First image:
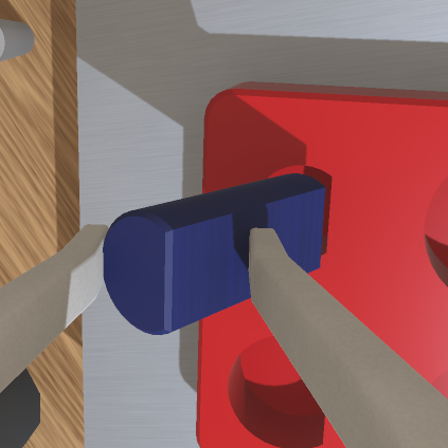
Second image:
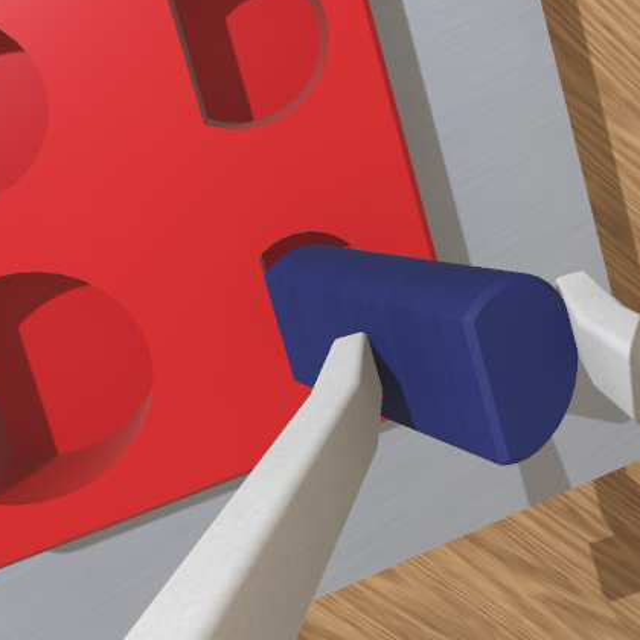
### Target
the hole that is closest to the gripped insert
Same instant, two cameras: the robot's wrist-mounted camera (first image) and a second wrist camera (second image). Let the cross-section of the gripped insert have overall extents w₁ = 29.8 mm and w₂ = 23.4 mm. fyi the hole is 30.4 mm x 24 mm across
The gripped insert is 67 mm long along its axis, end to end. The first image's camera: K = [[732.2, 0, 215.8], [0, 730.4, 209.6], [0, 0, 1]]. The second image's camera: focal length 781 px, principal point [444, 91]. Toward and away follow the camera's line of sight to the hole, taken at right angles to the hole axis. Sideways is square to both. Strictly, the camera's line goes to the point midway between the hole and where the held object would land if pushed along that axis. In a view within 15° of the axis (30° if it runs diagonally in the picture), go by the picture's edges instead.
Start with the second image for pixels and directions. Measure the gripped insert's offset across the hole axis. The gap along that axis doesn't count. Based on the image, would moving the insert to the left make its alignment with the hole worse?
Yes

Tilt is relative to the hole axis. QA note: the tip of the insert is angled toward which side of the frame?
Left
